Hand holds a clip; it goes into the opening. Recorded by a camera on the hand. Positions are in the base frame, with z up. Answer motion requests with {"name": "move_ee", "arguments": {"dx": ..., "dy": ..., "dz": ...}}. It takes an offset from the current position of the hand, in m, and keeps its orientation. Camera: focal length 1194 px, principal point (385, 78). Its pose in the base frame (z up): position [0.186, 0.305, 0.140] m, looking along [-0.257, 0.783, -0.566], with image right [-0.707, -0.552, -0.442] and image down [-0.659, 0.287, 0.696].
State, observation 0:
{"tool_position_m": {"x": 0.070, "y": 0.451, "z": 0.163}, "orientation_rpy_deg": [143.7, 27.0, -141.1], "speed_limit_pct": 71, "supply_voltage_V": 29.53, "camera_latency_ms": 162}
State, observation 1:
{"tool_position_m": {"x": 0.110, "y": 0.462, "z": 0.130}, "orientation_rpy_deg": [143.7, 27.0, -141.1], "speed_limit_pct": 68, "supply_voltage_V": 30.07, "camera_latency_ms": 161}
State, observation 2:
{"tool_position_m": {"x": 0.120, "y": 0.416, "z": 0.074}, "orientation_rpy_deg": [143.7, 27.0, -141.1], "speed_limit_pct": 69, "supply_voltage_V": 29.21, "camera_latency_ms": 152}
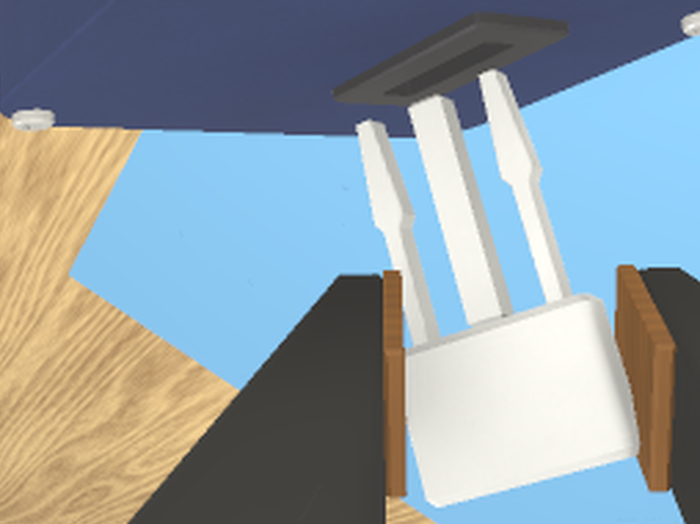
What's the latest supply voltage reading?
29.21 V
